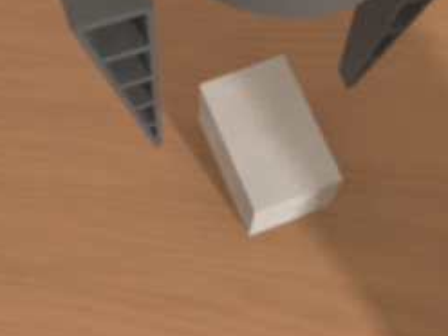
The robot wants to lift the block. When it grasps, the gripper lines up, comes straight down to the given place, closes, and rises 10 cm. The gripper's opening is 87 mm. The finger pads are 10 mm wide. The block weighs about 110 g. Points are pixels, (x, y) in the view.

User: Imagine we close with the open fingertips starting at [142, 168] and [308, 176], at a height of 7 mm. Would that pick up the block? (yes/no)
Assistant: no
